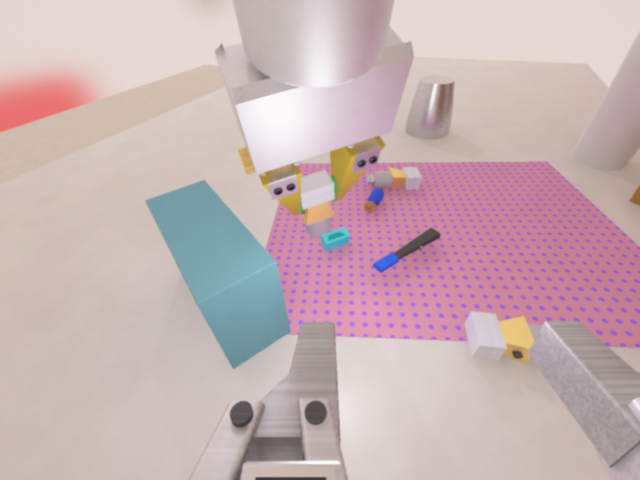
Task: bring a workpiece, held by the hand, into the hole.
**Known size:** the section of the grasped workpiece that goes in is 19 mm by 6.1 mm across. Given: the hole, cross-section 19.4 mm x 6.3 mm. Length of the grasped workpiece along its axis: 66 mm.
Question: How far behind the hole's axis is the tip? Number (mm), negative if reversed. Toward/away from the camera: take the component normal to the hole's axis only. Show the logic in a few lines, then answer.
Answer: Tip at (319, 233), hole at (335, 235)
Gap along the axis ≈ 14.3 mm
Pushed straight in, it lands at (319, 242)
Its miss has a component of 8.7 px toward the viewer
Scale that way ≈ 0.78 px/mm
Offset = 8.7 / 0.78 = 11.2 mm
Answer: -11.2
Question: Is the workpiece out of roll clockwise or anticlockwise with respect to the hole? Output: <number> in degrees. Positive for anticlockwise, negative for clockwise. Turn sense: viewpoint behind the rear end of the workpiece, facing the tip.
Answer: -3
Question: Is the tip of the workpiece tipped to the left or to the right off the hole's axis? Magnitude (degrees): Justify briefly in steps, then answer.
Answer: Tip at (319, 233)
50 mm back along its center line: (314, 196)
If it were straight, that would be at (321, 194)
The difference has a component of 6.3 px to the left
At about 1.22 px/mm, that's 6.3 / 1.22 = 5.2 mm
Its rear end leans asin(5.2 / 50) = 6° that way, so its tip points to the right
Answer: 6 deg right
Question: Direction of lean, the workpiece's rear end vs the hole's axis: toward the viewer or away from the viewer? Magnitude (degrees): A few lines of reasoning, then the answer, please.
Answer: Tip at (319, 233)
50 mm back along its center line: (314, 196)
If it were straight, that would be at (321, 194)
The difference has a component of 2.2 px toward the viewer
At about 0.84 px/mm, that's 2.2 / 0.84 = 2.6 mm
Its rear end leans asin(2.6 / 50) = 3° that way, so its tip points away from the viewer
Answer: 3 deg toward
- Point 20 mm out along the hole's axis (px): (337, 222)
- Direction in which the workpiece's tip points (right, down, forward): [0.07, 0.58, 0.81]
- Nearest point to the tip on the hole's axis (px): (336, 225)
